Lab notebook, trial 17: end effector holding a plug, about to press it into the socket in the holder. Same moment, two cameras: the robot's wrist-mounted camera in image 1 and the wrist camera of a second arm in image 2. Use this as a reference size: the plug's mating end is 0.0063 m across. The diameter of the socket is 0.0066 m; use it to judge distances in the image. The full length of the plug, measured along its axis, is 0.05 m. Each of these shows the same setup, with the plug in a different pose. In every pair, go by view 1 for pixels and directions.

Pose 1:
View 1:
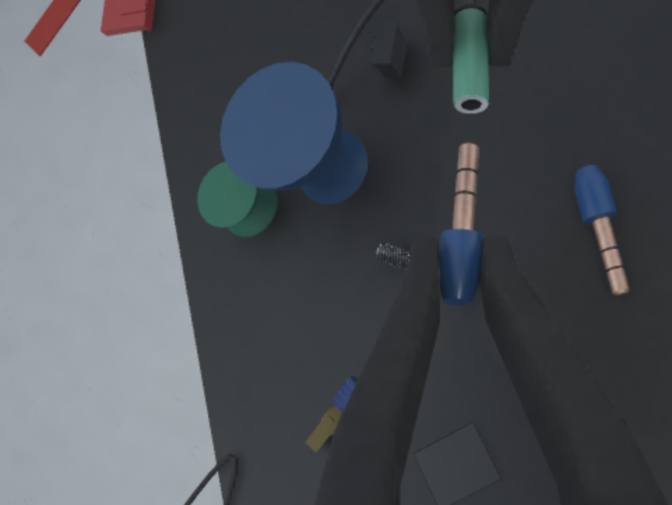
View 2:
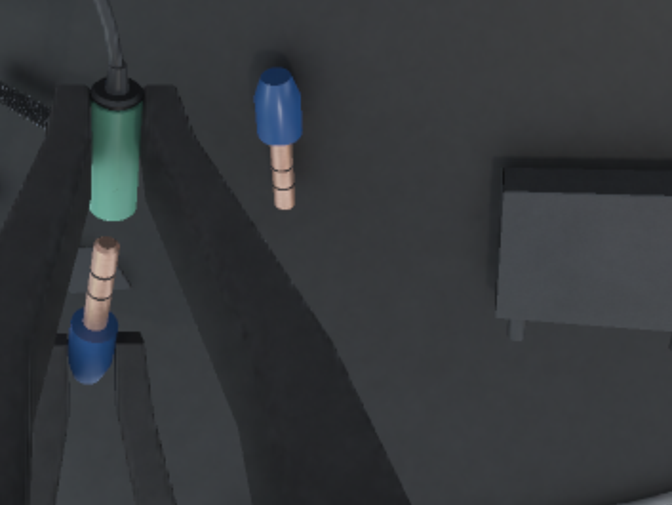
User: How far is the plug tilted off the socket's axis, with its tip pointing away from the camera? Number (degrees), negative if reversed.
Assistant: 0

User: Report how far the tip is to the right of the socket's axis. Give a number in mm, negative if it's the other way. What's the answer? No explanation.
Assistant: -0.8
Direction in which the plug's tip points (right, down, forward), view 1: [0.09, -0.96, 0.26]

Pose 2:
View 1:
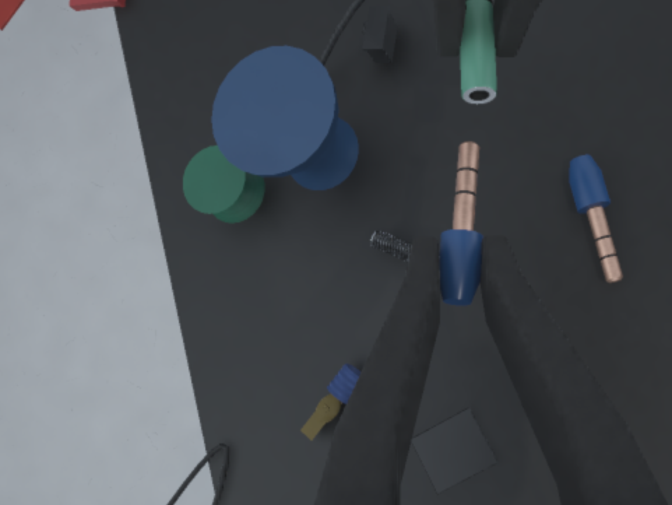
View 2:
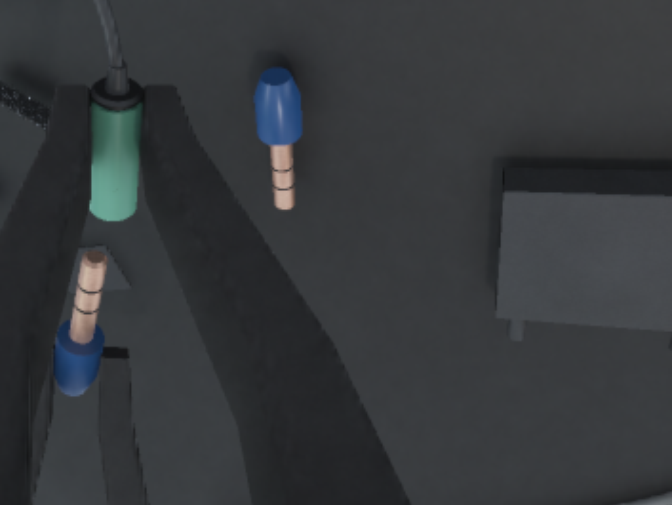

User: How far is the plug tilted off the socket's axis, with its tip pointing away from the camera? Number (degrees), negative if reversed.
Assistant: 1

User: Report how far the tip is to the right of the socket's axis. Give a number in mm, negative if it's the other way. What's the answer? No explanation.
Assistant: -3.6
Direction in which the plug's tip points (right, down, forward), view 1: [0.09, -0.97, 0.24]

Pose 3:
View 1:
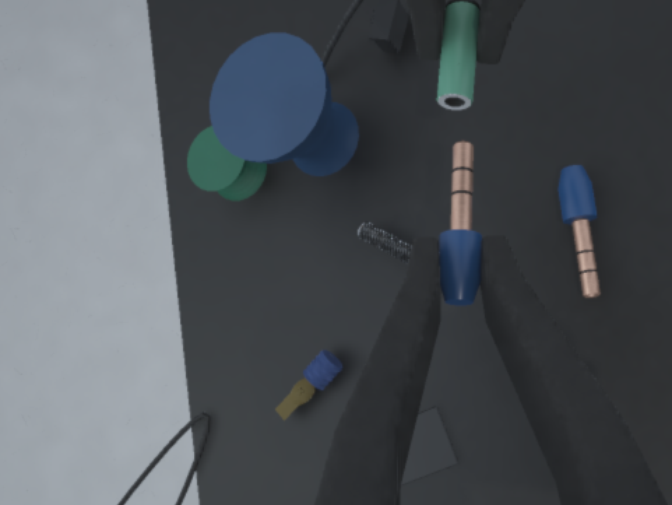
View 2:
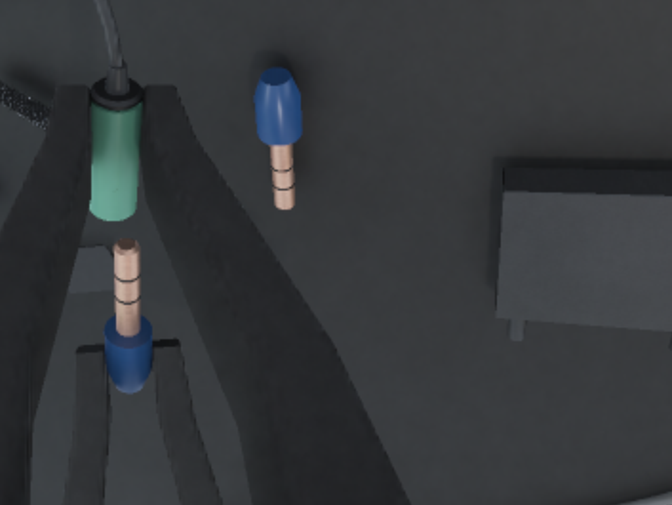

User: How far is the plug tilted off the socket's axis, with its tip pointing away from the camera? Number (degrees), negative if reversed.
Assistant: 3

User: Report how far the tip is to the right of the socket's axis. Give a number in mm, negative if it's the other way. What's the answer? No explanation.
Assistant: 3.9
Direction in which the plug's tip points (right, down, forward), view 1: [0.04, -0.97, 0.24]
